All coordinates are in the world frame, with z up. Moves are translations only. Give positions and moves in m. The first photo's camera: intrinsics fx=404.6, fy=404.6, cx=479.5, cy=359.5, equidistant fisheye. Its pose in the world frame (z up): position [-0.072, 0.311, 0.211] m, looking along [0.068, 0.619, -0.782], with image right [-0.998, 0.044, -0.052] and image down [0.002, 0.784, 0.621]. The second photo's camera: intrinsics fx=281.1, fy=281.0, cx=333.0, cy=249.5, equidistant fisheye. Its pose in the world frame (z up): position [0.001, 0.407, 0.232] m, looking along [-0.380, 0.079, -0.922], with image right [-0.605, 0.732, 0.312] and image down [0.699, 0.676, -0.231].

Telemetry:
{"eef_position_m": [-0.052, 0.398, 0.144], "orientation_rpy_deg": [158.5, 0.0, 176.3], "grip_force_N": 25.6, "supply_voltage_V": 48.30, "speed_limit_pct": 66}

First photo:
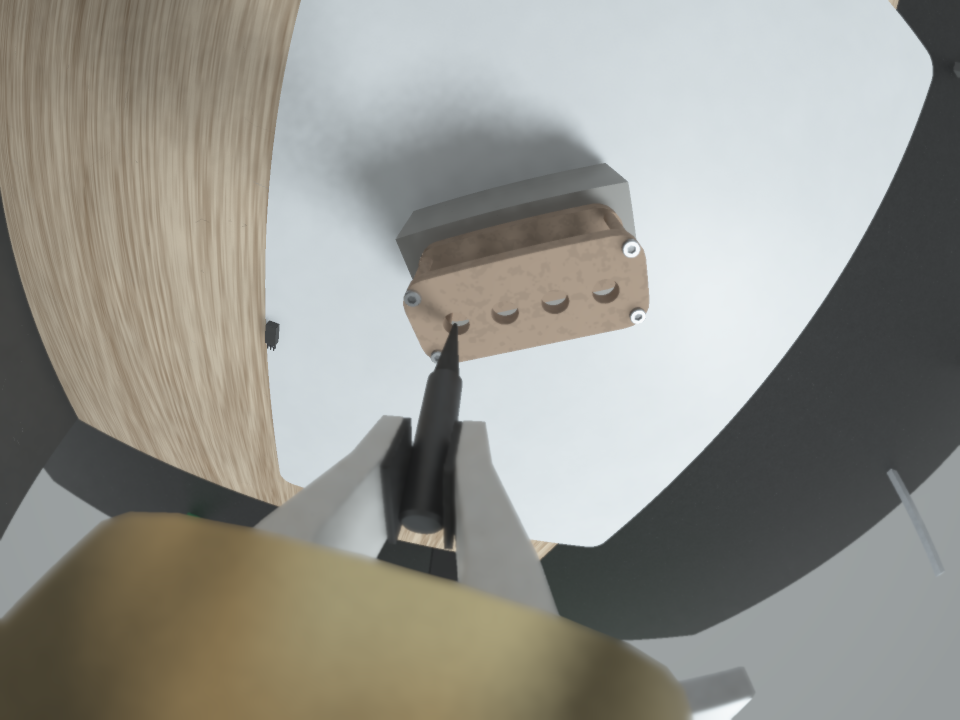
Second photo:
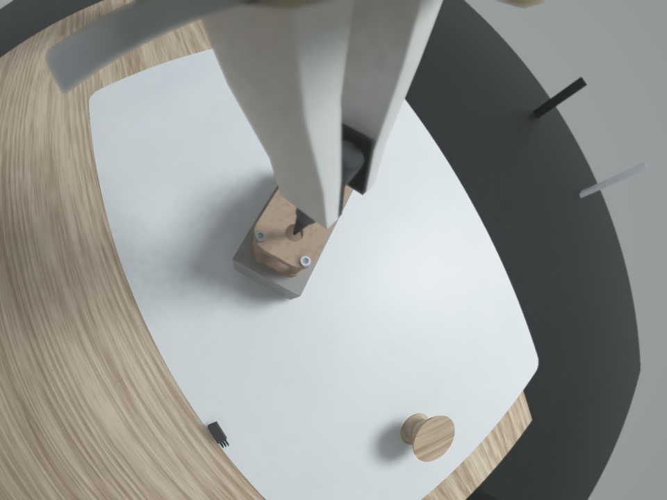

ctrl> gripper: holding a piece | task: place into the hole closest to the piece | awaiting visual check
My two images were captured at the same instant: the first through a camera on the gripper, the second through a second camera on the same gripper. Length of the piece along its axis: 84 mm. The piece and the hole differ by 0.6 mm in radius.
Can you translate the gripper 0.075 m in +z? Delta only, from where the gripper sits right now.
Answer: [0.000, 0.000, 0.075]
